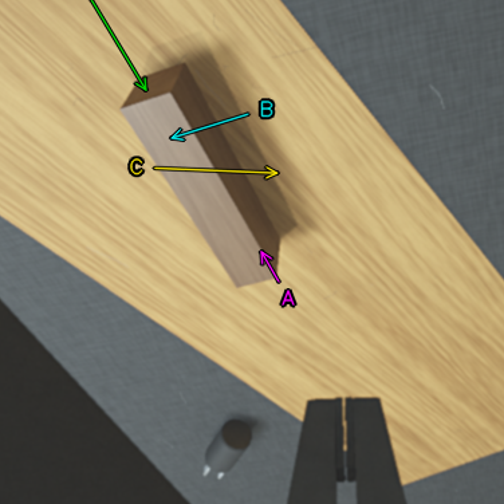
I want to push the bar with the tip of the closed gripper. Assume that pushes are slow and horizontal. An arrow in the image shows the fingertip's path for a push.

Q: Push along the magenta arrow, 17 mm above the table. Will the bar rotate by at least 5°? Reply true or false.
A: false
